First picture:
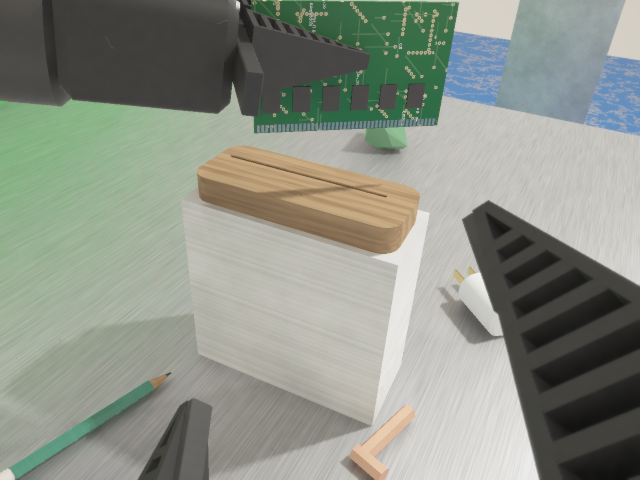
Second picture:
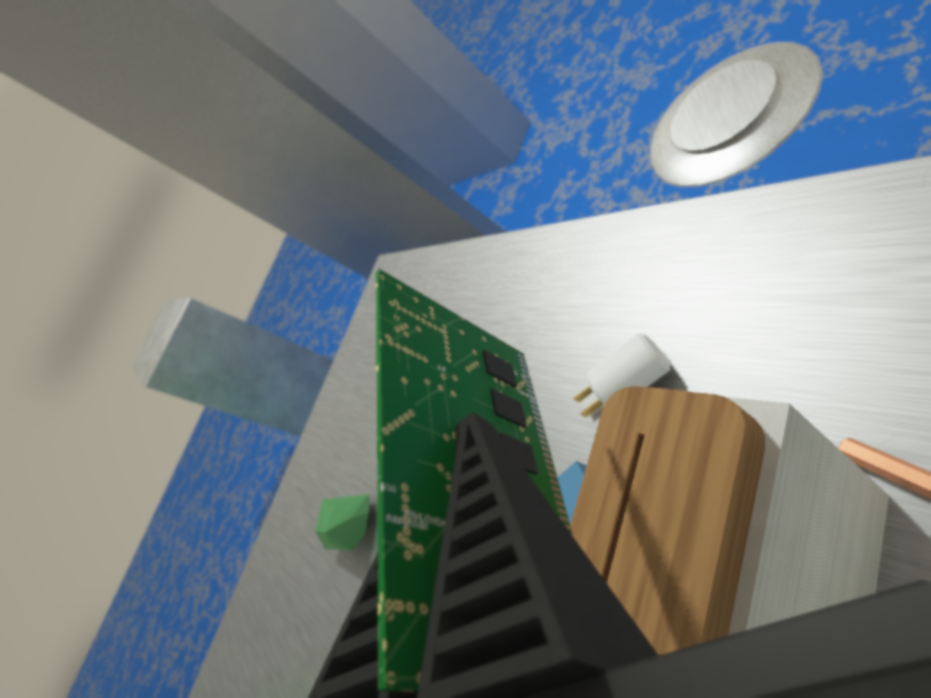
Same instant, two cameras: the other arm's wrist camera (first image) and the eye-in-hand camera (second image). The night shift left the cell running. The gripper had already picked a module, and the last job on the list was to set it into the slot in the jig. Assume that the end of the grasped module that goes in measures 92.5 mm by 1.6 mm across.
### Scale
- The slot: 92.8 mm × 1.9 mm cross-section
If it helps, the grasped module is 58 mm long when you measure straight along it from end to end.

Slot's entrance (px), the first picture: [304, 174]
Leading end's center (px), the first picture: [348, 128]
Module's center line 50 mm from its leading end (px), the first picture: [357, 20]
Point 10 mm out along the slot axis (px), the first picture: [304, 157]
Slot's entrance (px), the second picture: [602, 587]
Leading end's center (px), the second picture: [557, 484]
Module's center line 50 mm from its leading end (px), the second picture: [409, 428]
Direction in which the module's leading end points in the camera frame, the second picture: [0.72, 0.39, 0.57]
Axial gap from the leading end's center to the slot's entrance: 30.7 mm
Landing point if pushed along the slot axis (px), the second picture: [620, 508]
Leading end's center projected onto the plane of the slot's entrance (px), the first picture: [344, 184]
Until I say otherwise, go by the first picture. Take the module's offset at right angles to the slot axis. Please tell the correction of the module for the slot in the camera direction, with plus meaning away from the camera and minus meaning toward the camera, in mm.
+8.5 mm
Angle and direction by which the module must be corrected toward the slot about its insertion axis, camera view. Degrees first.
38° clockwise
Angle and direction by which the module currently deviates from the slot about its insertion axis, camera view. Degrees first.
38° counterclockwise
